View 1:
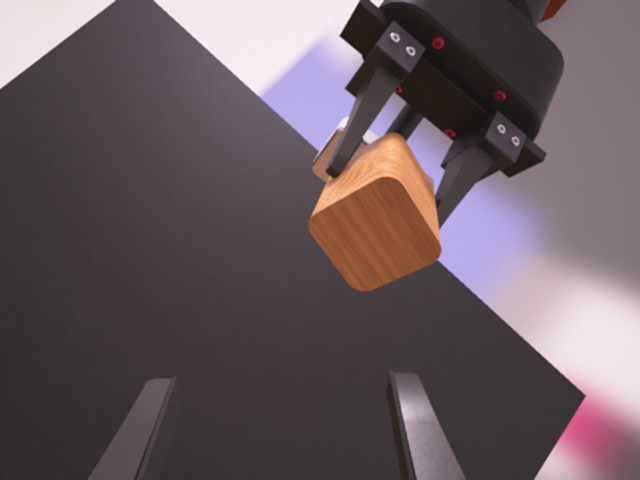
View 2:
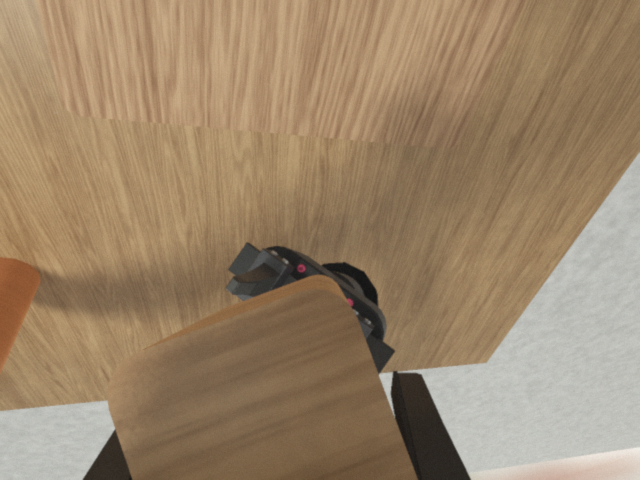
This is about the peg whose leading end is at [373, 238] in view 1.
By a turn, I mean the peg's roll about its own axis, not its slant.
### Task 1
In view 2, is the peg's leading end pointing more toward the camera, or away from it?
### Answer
Away

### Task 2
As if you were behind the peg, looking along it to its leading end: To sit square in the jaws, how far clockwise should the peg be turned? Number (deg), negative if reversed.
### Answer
19.0

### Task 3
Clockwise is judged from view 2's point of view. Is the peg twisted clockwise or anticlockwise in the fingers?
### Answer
Anticlockwise

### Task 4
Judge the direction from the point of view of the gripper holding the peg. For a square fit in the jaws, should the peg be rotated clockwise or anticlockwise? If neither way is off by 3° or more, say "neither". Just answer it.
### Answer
Clockwise

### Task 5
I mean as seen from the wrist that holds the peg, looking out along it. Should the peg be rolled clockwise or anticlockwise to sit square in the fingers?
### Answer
Clockwise
